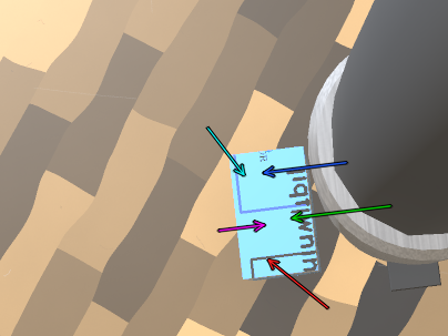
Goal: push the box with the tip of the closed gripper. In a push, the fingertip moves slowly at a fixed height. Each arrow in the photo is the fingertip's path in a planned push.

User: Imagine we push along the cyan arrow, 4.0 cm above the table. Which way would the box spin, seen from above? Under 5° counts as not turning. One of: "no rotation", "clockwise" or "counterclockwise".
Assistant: no rotation
